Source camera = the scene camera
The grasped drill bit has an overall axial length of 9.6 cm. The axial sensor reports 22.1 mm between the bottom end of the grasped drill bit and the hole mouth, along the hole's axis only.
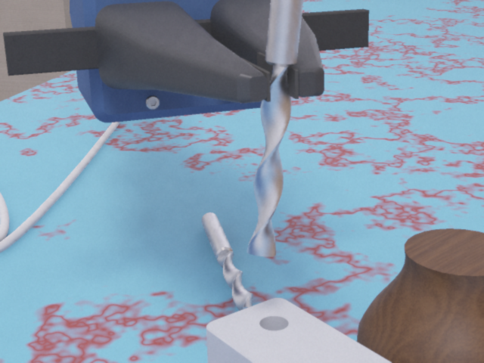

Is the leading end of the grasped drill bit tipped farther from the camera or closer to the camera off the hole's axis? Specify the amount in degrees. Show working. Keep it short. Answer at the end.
Leading end at (261,253)
50 mm back along its center line: (279,75)
If it were straight, that would be at (259,76)
The difference has a component of 1.4 px farther from the camera
At about 0.84 px/mm, that's 1.4 / 0.84 = 1.7 mm
Its tail end leans asin(1.7 / 50) = 2° that way, so its leading end points closer to the camera
So: 2 deg closer
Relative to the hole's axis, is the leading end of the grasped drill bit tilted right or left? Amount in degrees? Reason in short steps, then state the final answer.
Leading end at (261,253)
50 mm back along its center line: (279,75)
If it were straight, that would be at (259,76)
The difference has a component of 20.4 px right
At about 3.89 px/mm, that's 20.4 / 3.89 = 5.2 mm
Its tail end leans asin(5.2 / 50) = 6° that way, so its leading end points left
So: 6 deg left
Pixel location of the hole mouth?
(274,323)
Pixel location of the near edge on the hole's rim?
(274,330)
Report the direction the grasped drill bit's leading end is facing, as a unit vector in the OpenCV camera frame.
[-0.09, 0.95, 0.31]
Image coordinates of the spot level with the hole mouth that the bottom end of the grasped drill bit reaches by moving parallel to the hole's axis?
(262,323)
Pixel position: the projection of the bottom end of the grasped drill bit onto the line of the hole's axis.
(273,253)
